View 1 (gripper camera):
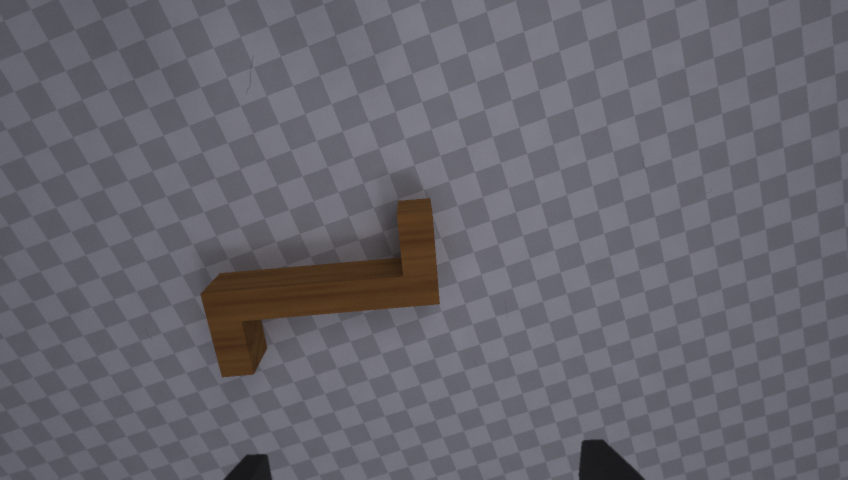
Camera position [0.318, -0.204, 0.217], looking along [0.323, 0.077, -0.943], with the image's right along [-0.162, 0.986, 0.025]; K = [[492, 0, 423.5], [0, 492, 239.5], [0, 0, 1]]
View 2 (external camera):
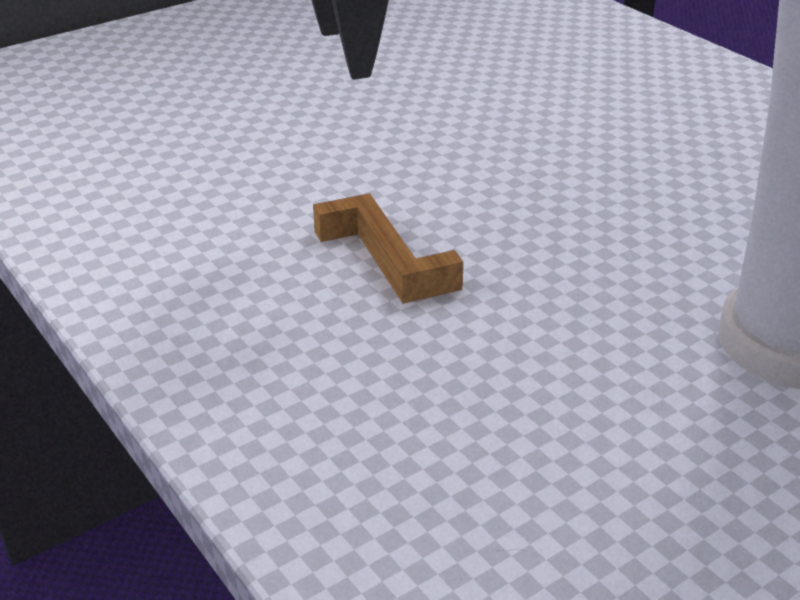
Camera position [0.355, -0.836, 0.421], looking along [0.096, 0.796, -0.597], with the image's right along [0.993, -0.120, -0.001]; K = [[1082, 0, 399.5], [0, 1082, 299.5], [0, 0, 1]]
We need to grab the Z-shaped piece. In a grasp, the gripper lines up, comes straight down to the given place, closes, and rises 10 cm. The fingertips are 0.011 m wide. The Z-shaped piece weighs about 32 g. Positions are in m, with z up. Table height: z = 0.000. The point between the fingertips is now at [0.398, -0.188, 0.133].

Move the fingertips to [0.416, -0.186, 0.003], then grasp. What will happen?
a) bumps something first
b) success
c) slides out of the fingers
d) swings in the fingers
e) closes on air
a
